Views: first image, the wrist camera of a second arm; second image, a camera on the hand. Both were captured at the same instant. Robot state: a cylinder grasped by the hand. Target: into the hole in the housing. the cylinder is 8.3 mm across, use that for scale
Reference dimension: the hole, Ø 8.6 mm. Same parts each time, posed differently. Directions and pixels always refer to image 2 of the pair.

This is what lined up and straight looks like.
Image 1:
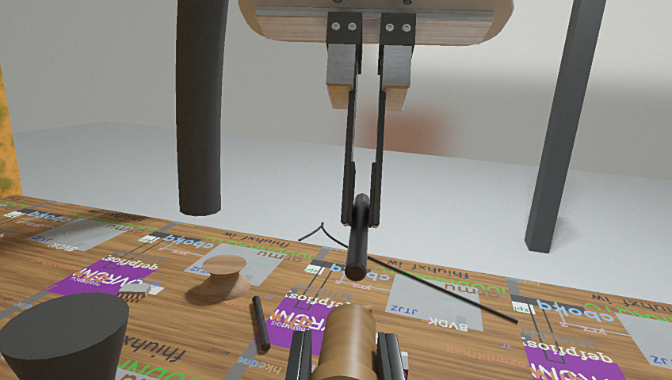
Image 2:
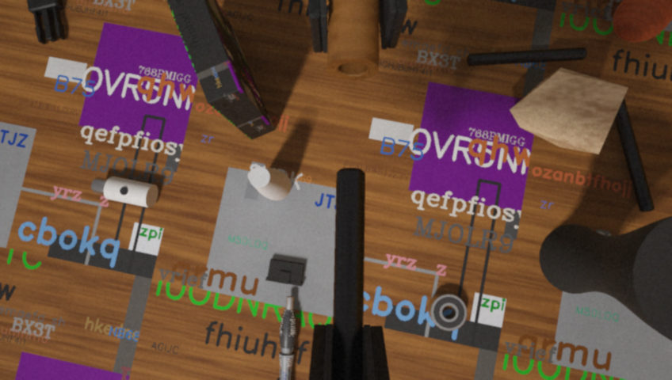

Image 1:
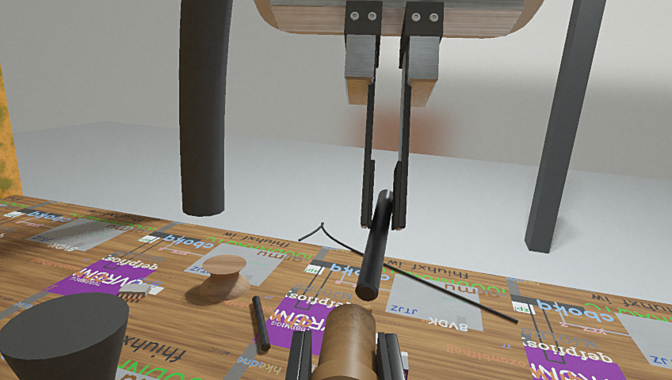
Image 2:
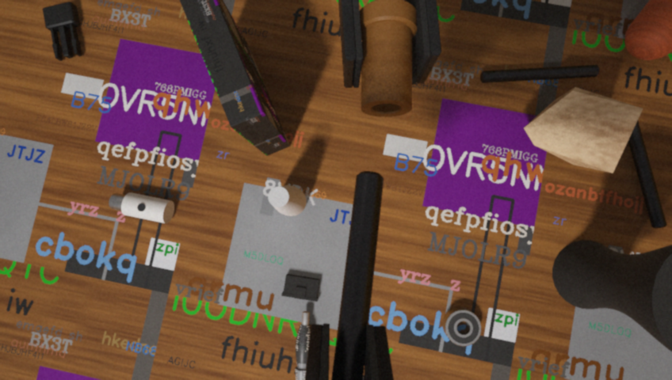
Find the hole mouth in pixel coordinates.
x=386, y=109
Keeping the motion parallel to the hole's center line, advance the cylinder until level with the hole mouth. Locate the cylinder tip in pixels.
x=371, y=110
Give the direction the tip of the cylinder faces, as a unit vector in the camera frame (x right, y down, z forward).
[0.13, -0.96, 0.24]
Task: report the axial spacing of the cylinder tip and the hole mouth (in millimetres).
19.7 mm

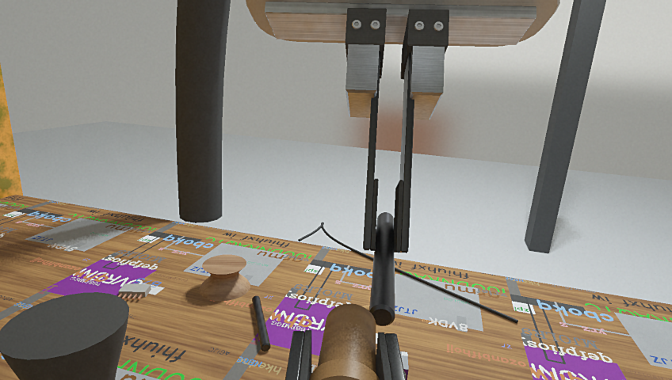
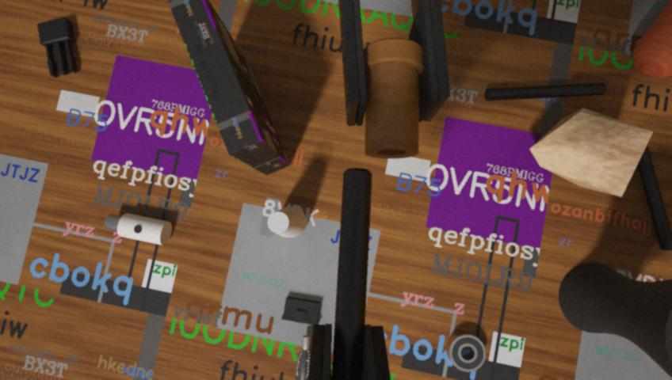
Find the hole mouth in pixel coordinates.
x=391, y=153
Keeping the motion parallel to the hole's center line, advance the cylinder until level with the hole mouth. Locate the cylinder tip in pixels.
x=358, y=152
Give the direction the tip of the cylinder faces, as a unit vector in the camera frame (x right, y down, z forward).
[0.06, -0.99, 0.13]
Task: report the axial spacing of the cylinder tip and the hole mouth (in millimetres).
5.0 mm
